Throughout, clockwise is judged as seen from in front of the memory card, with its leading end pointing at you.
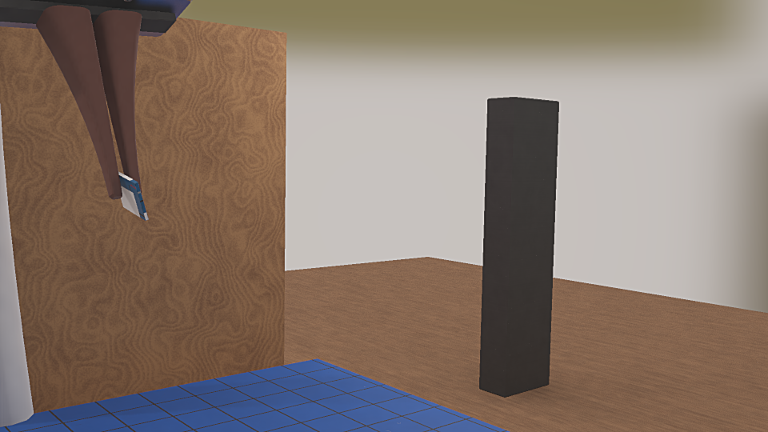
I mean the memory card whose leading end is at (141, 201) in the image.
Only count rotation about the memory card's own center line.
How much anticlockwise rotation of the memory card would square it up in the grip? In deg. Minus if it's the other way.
-17
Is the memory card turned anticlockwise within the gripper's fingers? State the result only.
Yes
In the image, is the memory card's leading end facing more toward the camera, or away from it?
Toward
